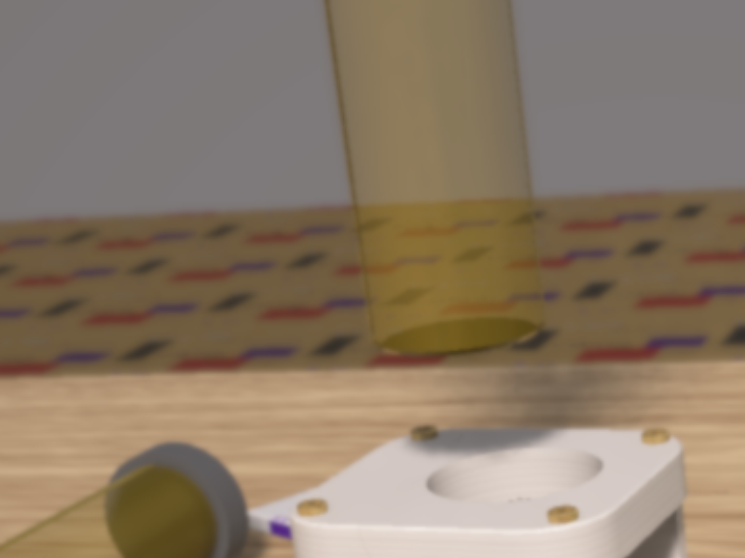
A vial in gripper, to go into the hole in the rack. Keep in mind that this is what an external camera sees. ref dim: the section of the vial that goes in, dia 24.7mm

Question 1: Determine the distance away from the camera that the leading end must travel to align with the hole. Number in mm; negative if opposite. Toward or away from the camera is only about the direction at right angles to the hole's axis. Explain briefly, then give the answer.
Leading end at (459, 336), hole at (514, 473)
Gap along the axis ≈ 21.9 mm
Pushed straight in, it lands at (478, 485)
Its miss has a component of 7.3 px toward the camera
Scale that way ≈ 1.98 px/mm
Offset = 7.3 / 1.98 = 3.7 mm
So: 3.7

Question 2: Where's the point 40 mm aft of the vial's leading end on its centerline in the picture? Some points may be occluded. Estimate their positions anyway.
(423, 45)

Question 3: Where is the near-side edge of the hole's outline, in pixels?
(518, 499)

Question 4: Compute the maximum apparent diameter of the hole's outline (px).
178 px

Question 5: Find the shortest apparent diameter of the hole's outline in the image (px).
51 px

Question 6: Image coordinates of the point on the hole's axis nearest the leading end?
(497, 326)
